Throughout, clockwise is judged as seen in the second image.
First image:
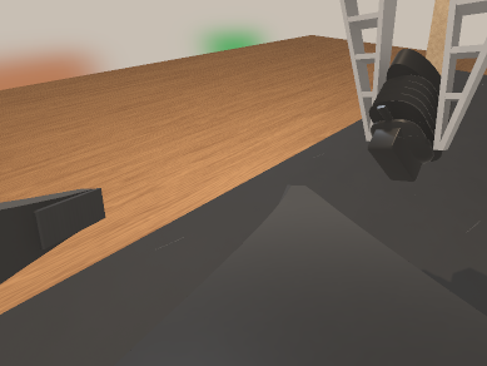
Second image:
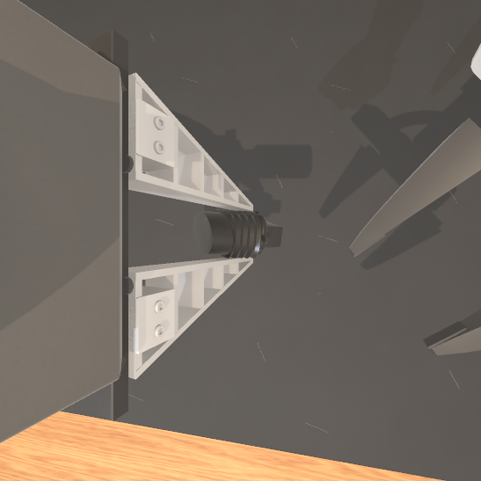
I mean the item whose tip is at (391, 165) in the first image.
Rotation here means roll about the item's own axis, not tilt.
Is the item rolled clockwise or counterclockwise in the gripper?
Clockwise

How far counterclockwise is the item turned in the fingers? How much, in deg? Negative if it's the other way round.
-13
